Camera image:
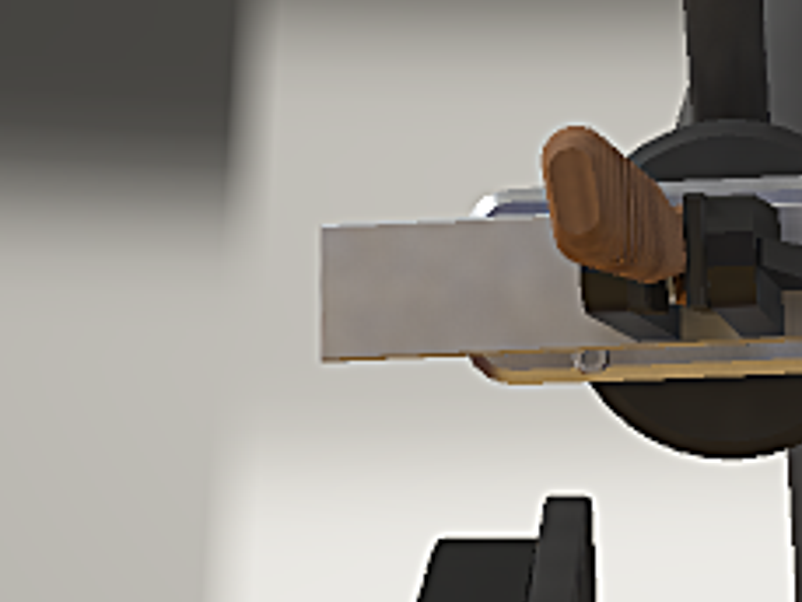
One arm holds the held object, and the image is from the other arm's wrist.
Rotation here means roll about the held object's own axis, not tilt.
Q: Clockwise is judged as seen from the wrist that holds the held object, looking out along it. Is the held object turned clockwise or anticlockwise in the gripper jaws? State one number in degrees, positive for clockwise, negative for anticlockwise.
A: 9
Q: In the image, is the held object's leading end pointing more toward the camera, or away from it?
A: Toward
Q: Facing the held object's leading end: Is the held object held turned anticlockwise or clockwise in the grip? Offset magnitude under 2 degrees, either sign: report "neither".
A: Anticlockwise
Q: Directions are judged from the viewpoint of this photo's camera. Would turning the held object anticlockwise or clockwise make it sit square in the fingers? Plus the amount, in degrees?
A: 9 degrees clockwise
